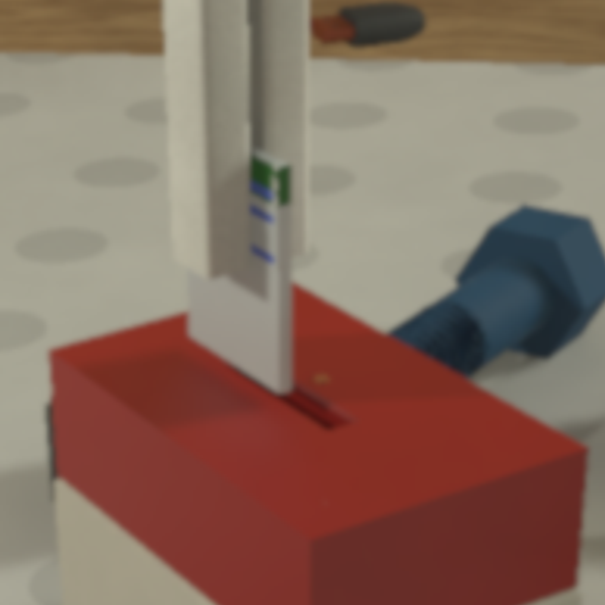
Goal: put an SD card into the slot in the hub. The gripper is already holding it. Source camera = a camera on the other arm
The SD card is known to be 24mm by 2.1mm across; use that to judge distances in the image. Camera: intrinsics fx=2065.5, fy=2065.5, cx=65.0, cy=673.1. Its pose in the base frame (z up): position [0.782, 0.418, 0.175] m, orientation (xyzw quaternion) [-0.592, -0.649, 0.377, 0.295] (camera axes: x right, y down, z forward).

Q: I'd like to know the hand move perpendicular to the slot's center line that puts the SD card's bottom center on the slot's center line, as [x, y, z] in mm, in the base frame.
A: [5.4, 7.1, 0.0]
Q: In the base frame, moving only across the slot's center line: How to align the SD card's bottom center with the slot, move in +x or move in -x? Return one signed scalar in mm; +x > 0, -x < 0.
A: +5.4
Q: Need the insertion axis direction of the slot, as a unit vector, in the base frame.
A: [0.00, 0.00, -1.00]
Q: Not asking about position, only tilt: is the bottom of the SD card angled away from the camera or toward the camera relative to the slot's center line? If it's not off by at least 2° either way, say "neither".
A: neither
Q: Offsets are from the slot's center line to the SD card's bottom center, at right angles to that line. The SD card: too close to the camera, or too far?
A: Too far
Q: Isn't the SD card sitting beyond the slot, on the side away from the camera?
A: Yes
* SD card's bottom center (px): (239, 363)
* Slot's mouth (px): (288, 390)
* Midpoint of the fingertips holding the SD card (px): (240, 254)
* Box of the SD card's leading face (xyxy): [189, 333, 292, 395]
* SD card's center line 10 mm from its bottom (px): (237, 296)
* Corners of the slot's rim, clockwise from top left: (226, 362), (251, 355), (354, 420), (329, 428)
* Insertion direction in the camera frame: [0.06, 0.84, 0.54]
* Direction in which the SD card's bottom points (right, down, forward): [0.06, 0.84, 0.54]
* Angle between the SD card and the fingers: 0°
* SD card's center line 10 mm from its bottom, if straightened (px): (237, 296)
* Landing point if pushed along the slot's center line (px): (239, 374)
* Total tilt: 0°
